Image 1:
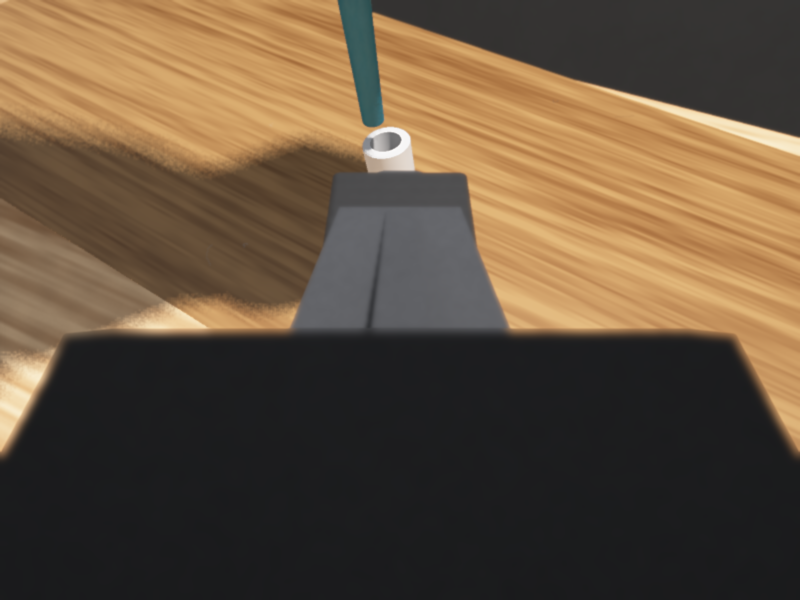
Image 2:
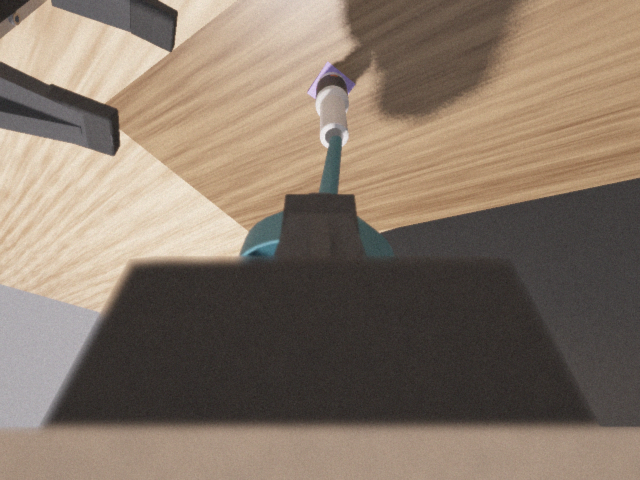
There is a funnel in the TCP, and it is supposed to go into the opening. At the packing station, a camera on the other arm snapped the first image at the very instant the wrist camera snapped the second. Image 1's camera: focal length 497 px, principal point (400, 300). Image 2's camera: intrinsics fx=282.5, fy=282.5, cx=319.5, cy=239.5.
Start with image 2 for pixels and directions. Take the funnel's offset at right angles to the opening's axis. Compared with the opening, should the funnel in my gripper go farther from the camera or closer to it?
It should go farther from the camera.
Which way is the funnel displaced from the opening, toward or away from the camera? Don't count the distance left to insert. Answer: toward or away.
toward
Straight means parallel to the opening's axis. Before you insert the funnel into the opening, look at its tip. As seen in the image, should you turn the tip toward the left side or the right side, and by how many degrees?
The left side, 7 degrees
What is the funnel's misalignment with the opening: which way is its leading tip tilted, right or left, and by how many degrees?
Right, 7 degrees
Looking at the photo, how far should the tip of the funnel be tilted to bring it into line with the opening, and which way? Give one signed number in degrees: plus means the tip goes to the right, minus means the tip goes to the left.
-7°
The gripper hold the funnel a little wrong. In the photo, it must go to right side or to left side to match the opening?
Left side
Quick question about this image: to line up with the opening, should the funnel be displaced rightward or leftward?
It should be displaced leftward.
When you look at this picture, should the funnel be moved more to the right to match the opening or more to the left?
left
